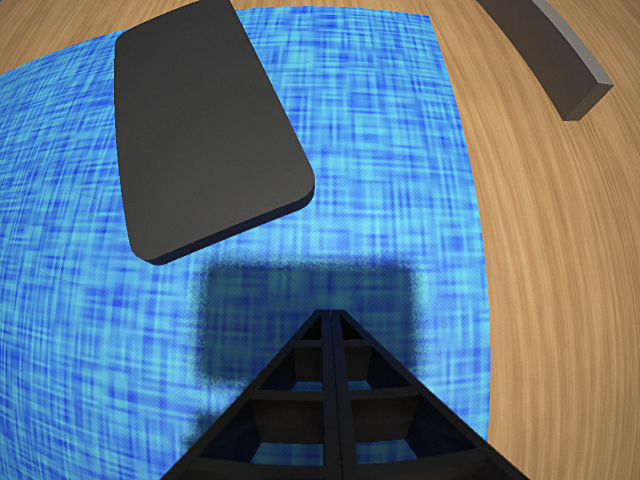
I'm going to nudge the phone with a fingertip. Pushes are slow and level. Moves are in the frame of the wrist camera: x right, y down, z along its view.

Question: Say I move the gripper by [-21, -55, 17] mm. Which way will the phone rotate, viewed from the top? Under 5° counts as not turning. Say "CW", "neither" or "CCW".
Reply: CCW

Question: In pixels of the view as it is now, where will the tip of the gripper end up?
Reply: [267, 149]

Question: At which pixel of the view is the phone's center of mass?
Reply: [186, 90]

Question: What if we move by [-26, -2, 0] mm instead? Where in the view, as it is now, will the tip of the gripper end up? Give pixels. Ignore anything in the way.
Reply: [242, 312]

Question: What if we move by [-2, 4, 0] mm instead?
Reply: [322, 333]

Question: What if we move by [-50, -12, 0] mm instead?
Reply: [167, 276]

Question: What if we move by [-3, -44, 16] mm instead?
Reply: [320, 178]

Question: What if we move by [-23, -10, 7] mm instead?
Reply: [256, 284]
